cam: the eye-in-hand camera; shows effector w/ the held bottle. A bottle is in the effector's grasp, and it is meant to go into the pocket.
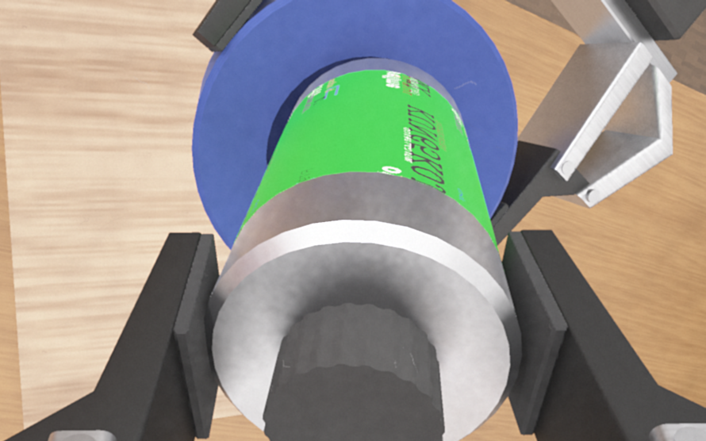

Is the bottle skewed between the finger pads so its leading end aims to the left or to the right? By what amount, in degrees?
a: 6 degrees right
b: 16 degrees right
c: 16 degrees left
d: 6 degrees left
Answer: a
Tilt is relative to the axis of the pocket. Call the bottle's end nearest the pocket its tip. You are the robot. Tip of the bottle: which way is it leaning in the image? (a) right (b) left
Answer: a
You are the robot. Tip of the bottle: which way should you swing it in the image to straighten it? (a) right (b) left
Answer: b
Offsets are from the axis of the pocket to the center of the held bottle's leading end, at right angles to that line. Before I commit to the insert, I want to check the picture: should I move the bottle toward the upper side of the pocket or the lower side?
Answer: Move it toward the lower side in the picture.
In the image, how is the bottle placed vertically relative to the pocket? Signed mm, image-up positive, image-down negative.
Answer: +5.1 mm
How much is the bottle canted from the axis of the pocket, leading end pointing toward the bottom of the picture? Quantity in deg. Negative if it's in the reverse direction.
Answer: -7
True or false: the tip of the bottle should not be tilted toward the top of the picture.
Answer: True
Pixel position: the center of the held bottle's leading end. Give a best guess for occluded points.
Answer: (374, 145)
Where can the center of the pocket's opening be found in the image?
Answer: (363, 156)
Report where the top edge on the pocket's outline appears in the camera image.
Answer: (365, 56)
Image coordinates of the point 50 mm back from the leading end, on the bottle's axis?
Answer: (367, 242)
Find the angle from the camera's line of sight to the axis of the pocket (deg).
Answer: 21 degrees
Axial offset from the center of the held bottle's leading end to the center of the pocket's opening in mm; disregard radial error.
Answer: 6.4 mm
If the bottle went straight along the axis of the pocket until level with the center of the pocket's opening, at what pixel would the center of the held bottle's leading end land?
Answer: (369, 139)
